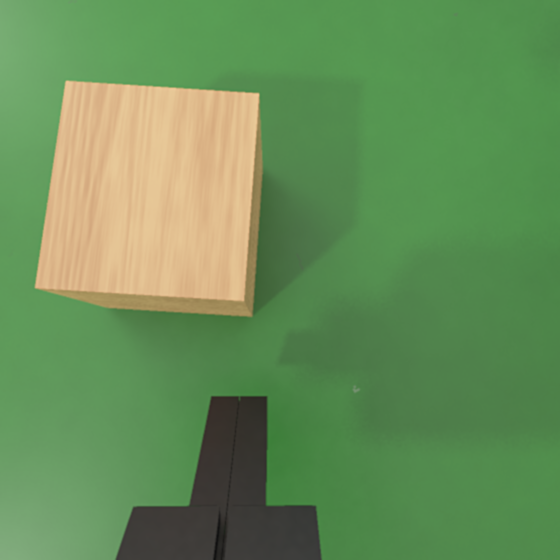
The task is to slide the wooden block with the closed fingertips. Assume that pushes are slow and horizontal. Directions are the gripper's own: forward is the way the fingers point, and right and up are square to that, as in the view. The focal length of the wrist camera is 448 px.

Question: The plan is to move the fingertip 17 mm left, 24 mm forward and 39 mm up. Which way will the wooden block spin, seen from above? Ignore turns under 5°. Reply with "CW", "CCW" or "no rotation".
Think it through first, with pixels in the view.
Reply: The push goes from [240, 408] to [191, 266].
In the view, it goes mostly up.
The center of mass is at [172, 215].
The push's line passes through the center of mass.
Pushing up, through the center of mass, slides it with almost no turn.
Answer: no rotation

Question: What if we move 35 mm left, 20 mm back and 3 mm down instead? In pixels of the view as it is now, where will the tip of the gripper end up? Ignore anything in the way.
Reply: [110, 462]

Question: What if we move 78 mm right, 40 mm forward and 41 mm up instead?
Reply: [457, 246]

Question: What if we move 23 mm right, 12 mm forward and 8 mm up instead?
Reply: [310, 366]

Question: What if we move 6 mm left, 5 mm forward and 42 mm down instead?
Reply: [228, 492]

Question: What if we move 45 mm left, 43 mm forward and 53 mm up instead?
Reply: [118, 210]
